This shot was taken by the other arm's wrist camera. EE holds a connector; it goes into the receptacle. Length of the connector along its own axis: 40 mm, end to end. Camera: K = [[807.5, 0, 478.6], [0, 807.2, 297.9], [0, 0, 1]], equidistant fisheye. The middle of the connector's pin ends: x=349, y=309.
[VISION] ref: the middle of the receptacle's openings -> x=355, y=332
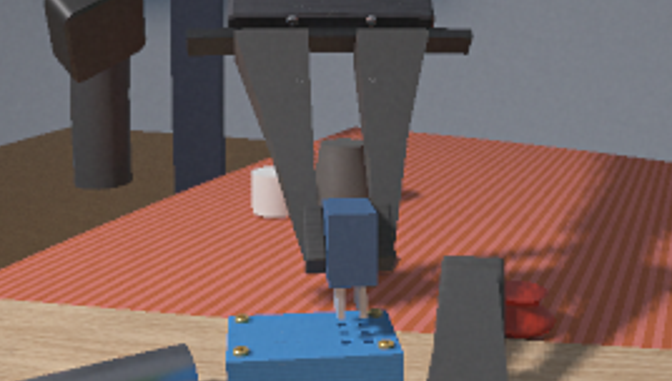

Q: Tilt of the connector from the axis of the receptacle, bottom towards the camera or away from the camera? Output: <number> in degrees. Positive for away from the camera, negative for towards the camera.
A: -2
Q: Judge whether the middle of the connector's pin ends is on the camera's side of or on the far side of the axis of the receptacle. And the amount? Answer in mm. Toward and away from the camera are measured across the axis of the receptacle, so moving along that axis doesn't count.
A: Unclear from this view: probably between 7.0 mm to the camera's side and 3.0 mm to the far side. I'd look again from closer, or from another side.
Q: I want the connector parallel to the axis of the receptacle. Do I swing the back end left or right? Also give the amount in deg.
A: Right, 1°
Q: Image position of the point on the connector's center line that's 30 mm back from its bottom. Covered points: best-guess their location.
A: x=348, y=231
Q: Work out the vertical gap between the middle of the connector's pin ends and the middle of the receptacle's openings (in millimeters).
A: 8.3 mm
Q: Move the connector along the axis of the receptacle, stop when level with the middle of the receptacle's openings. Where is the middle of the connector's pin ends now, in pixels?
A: x=349, y=330
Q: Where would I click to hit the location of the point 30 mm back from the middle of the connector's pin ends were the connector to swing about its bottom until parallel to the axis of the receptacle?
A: x=349, y=232
